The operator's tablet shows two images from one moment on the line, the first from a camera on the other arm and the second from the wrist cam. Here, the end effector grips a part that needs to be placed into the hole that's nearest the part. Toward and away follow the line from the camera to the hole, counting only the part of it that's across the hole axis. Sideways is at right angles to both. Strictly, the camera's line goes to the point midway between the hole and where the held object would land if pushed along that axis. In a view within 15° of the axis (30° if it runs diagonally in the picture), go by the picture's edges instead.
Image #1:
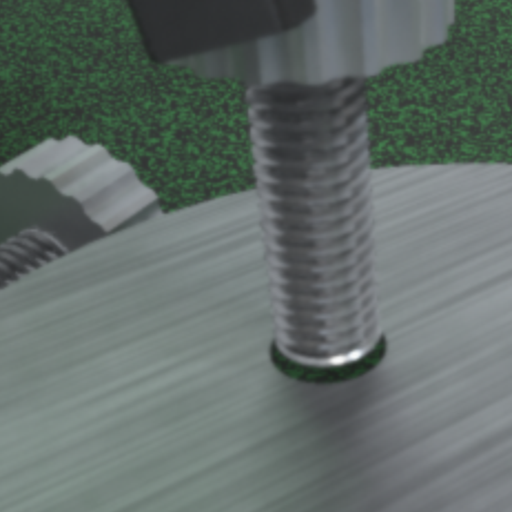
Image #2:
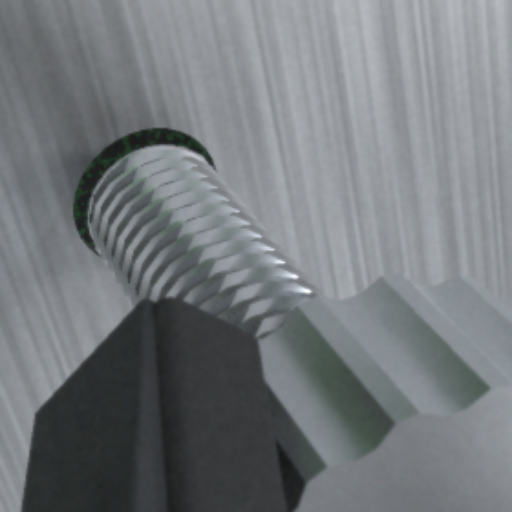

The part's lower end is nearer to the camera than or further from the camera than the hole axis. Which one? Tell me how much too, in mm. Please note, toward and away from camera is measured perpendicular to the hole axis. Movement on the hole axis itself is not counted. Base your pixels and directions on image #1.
0.1 mm further
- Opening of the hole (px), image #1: (328, 347)
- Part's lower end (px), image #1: (327, 337)
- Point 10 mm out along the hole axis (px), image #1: (323, 291)
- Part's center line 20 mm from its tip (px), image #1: (317, 218)
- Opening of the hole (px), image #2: (146, 198)
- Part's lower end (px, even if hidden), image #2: (151, 205)
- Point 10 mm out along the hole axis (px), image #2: (178, 241)
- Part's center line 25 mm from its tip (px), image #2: (240, 325)
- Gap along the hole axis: 1.8 mm
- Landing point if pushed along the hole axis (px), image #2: (145, 197)
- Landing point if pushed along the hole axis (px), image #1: (328, 347)
